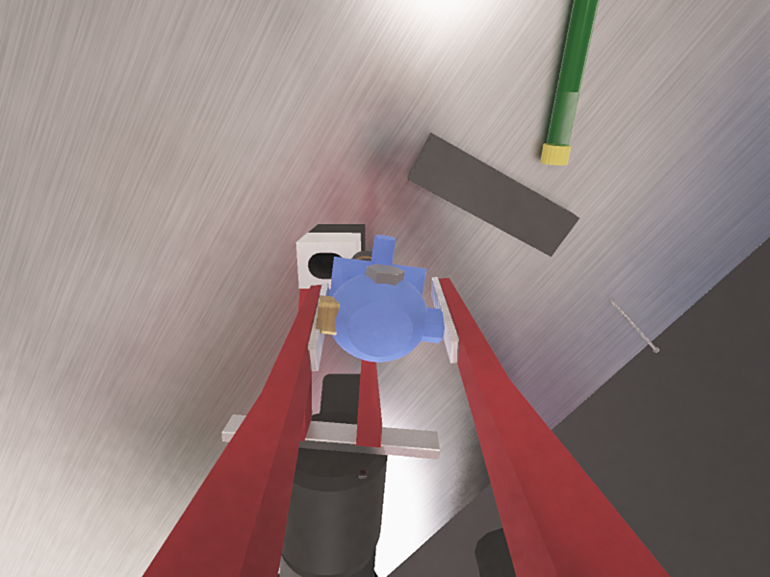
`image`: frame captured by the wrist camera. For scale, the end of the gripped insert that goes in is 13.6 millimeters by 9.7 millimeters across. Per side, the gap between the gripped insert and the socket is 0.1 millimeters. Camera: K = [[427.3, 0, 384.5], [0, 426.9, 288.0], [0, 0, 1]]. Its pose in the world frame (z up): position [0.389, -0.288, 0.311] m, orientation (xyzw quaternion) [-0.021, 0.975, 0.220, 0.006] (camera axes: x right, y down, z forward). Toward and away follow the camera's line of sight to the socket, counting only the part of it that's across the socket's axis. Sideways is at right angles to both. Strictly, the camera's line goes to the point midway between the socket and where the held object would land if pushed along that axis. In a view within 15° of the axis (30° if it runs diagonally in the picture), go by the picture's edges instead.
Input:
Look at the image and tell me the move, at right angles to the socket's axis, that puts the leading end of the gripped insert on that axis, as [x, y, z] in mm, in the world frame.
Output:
[15.4, 2.3, 0.0]
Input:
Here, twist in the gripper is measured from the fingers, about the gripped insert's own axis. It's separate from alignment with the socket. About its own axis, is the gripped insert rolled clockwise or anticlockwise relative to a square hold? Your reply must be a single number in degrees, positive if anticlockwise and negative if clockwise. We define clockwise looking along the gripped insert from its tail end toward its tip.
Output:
-11
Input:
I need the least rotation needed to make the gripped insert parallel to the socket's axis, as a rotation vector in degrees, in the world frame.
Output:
[0, 6, 1]
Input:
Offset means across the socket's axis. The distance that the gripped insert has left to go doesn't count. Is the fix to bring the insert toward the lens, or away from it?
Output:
Away from the lens, 8 mm.
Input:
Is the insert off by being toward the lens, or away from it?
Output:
Toward the lens, 8 mm.
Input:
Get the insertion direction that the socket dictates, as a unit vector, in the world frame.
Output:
[-0.02, 0.14, -0.99]
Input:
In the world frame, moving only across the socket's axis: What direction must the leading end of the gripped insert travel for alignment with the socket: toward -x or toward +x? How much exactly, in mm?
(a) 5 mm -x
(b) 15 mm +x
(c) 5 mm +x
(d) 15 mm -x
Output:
b
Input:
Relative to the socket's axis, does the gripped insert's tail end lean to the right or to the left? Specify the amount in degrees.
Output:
Right, 6 degrees
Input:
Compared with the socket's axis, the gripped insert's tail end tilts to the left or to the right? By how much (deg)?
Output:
Right, 6 degrees
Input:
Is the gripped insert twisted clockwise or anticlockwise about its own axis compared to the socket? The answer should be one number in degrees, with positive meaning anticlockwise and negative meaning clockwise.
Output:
-9
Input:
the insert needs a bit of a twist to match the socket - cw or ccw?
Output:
ccw
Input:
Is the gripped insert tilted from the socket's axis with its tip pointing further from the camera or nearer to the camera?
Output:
Further
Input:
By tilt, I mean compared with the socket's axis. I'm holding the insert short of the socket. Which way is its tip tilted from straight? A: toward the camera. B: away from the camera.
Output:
B
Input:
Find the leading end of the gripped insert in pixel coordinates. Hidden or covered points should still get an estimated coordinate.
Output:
[369, 262]
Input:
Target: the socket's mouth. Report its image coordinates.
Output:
[326, 265]
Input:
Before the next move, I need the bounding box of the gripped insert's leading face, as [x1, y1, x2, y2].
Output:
[355, 252, 383, 273]
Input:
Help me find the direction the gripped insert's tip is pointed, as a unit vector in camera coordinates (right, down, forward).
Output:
[-0.07, -0.30, 0.95]
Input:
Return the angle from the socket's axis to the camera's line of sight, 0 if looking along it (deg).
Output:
17 degrees
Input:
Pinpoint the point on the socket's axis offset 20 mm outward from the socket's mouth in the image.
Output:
[316, 281]
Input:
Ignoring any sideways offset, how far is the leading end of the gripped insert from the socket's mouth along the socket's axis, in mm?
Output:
1 mm
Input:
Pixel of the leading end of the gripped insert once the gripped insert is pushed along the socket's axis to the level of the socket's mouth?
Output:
[369, 261]
